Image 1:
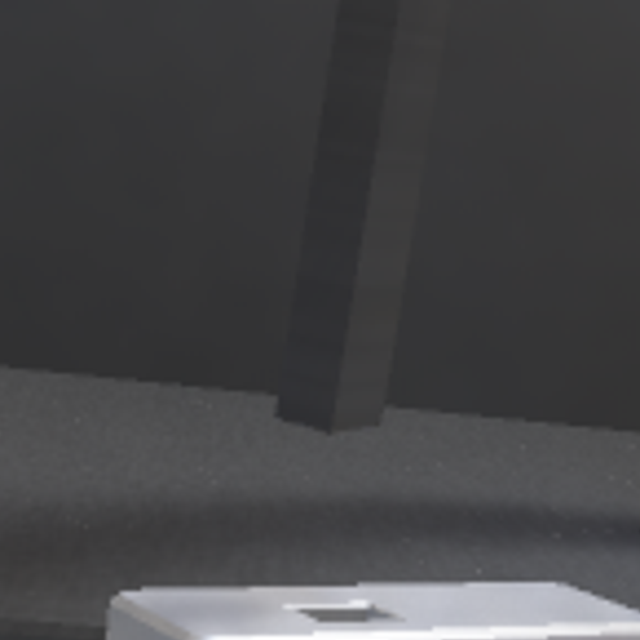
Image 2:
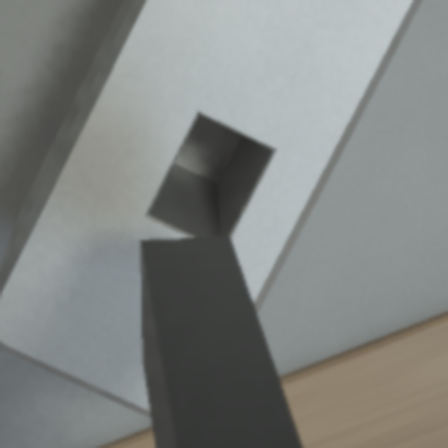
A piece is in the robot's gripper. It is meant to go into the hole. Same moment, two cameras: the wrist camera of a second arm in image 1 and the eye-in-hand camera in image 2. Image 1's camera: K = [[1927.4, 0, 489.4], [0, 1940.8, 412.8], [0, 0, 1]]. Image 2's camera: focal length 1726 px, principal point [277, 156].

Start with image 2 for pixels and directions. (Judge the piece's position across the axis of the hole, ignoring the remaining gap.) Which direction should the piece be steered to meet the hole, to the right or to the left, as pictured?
It should be steered to the right.

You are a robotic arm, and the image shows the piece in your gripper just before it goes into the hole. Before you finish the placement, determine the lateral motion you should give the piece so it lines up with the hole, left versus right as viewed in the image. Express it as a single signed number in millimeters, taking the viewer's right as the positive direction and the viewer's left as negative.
+3.0 mm

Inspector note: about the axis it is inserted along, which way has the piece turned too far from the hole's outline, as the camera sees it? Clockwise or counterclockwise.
counterclockwise

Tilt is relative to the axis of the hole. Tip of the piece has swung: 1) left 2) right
1

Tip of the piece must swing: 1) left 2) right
2

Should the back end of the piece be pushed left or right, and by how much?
Left, 4.7°

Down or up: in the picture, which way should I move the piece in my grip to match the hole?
up

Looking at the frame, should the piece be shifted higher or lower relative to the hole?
Higher

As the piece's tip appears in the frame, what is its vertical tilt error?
Tip tilted up
